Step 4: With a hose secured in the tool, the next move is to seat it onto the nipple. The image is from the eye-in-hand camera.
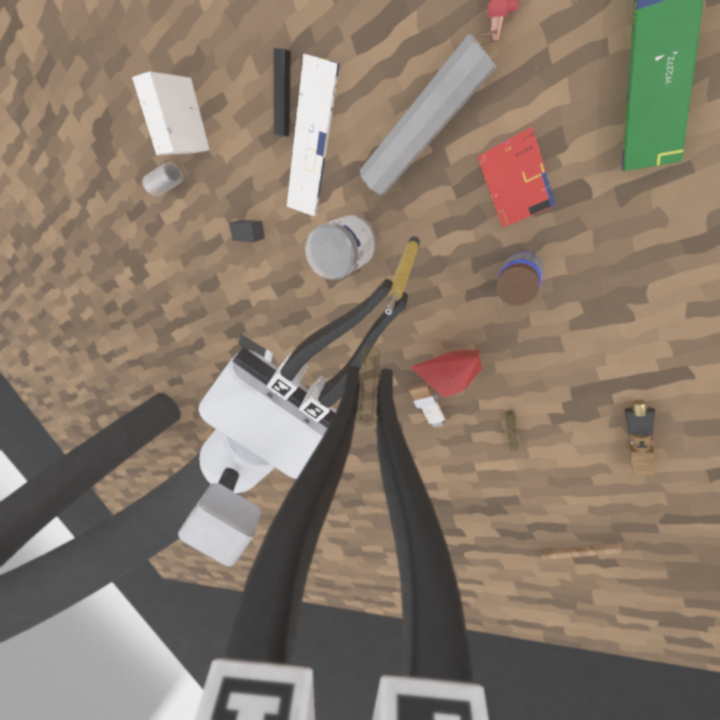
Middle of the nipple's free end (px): [388, 311]
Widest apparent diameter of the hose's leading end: 18 px
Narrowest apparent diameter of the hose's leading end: 15 px
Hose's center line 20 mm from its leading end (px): [369, 378]
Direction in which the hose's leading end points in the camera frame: [0.07, -0.55, 0.83]
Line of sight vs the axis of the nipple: 32°
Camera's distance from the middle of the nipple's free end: 21.9 cm
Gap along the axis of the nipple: 46 mm
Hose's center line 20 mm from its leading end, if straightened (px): [360, 380]
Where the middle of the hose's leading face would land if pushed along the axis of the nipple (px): [389, 304]

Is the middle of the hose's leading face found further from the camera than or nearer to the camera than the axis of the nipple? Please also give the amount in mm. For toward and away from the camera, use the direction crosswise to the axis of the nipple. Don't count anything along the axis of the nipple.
5 mm nearer

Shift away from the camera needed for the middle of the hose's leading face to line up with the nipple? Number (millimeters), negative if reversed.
5

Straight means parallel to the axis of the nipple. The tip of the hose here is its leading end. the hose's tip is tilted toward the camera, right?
no

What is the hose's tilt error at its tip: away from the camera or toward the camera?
The tip is off by 7° away from the camera.

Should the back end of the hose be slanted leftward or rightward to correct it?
It should be slanted leftward.
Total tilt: 11°
